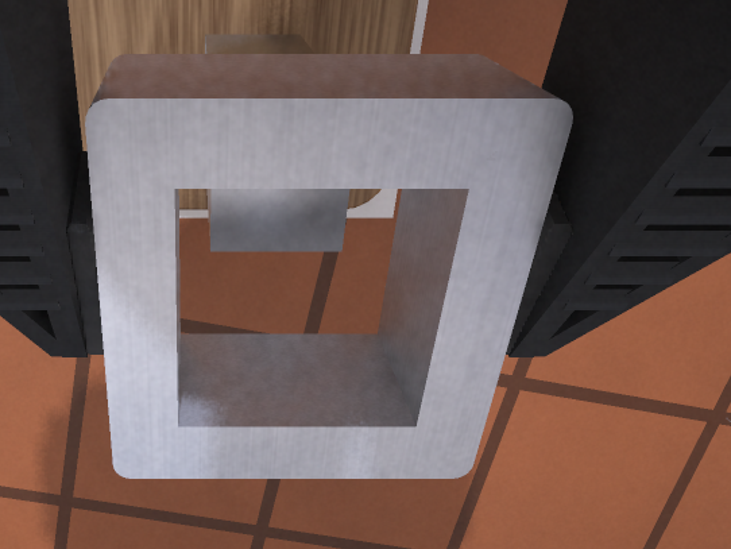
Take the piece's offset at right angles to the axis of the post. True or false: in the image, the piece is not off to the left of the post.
False
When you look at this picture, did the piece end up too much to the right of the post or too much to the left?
left
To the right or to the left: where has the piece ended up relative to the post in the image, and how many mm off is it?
To the left, 1.2 mm
